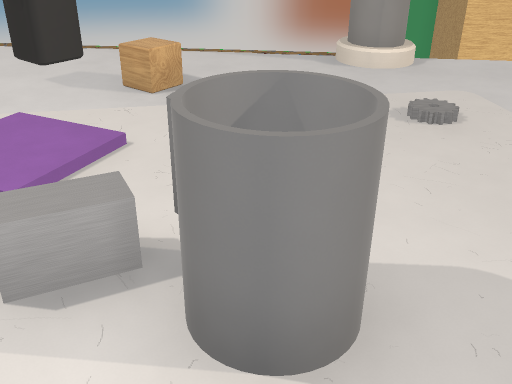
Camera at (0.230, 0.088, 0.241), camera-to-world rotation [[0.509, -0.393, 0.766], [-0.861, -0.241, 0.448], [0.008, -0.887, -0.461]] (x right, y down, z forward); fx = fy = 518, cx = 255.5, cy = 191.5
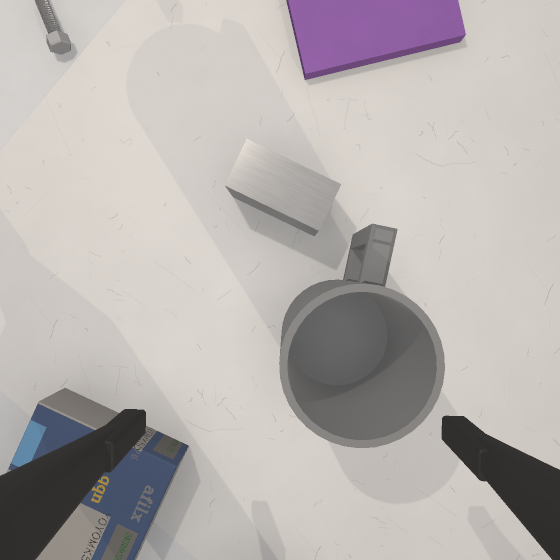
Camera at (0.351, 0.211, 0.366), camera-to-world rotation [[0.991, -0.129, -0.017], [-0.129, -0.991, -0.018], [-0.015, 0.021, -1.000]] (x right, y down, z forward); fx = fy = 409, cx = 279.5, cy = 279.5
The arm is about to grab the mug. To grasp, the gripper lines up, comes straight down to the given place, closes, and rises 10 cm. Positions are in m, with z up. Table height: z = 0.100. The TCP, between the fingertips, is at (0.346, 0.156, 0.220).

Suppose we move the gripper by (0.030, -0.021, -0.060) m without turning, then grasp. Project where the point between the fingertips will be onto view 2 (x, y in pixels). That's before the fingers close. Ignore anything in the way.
(355, 414)

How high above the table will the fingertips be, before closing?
0.060 m

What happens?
It slips out as the fingers close.

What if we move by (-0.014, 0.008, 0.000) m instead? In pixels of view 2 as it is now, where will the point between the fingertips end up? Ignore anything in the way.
(251, 408)

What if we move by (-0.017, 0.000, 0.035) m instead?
(233, 480)
